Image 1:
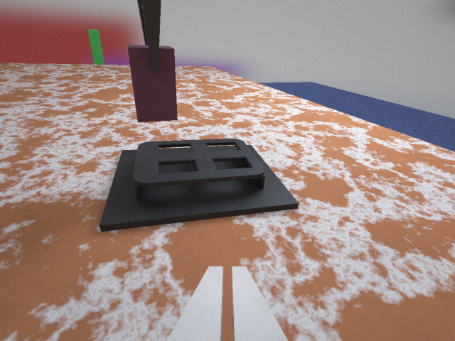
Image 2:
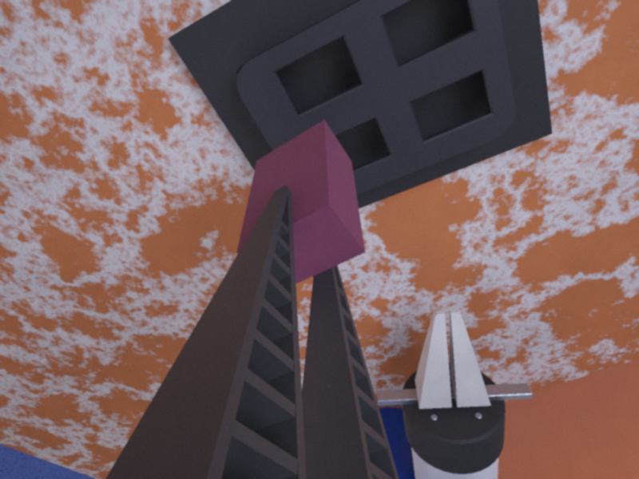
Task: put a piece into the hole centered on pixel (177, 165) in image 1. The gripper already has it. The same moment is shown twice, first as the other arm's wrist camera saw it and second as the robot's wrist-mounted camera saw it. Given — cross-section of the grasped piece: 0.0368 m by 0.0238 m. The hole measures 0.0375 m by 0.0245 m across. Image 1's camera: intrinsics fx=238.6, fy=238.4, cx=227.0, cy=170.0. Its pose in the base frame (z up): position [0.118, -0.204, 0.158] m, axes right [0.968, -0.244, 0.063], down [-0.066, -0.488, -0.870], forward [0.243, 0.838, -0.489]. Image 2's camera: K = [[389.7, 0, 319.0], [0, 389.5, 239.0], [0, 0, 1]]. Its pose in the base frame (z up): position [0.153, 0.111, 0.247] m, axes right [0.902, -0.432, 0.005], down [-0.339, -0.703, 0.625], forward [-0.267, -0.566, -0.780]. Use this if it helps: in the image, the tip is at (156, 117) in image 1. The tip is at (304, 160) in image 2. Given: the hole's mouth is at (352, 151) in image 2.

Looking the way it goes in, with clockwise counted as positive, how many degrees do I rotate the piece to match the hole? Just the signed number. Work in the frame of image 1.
+7
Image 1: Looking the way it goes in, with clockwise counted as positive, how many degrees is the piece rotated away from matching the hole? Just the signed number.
-7
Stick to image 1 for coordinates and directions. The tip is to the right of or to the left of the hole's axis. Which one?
left
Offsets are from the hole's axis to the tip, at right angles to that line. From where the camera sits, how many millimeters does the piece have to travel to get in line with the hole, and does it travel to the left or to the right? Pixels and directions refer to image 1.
17.1 mm, to the right
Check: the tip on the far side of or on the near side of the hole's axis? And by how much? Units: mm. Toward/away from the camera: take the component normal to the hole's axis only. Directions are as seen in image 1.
far side, 25.6 mm
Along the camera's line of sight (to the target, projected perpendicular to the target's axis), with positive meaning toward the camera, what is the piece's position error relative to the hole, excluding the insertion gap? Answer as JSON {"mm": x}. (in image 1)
{"mm": -25.6}
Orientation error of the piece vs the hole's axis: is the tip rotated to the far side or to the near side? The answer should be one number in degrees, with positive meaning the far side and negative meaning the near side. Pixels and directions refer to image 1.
2
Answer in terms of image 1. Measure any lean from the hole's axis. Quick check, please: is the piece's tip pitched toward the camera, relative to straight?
No
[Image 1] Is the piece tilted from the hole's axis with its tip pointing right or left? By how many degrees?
0°
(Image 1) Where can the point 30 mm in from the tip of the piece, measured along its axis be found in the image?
(153, 86)
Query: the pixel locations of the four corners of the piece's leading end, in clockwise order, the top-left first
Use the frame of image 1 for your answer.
(136, 114), (173, 112), (177, 120), (137, 122)
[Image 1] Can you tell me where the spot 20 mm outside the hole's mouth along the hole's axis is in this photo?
(176, 147)
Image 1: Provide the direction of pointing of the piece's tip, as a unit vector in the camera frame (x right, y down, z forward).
[-0.07, 0.85, 0.52]
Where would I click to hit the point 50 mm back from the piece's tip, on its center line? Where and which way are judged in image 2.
(301, 229)
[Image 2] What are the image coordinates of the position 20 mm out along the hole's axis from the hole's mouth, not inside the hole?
(355, 168)
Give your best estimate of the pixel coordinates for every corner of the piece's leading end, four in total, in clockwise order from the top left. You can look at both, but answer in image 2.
(256, 160), (324, 119), (351, 161), (286, 196)
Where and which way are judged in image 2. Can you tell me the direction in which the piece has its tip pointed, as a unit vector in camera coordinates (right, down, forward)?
[-0.01, -0.65, 0.76]
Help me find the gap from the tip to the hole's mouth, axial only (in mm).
42.4 mm
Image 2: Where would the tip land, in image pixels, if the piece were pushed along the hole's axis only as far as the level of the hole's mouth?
(306, 124)
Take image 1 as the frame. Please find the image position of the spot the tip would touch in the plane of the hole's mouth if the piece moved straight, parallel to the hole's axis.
(159, 155)
